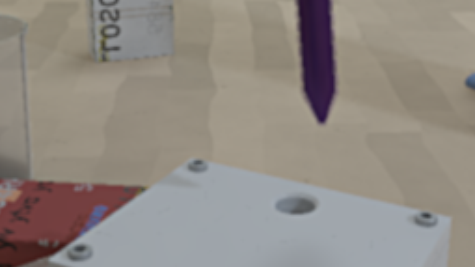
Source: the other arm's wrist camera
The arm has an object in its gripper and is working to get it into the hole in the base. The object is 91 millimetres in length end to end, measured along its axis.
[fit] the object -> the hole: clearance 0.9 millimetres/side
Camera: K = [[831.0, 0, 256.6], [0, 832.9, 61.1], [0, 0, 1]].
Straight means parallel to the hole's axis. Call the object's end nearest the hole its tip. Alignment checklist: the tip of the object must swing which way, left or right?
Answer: left
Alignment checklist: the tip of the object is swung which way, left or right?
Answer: right
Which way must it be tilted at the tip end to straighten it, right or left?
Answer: left
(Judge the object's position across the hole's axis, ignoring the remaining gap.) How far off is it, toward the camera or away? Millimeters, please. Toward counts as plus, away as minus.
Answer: +7.4 mm
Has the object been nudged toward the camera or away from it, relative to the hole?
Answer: Toward it
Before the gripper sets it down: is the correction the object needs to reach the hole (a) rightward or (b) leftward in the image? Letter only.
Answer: b
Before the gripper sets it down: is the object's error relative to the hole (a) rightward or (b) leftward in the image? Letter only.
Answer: a
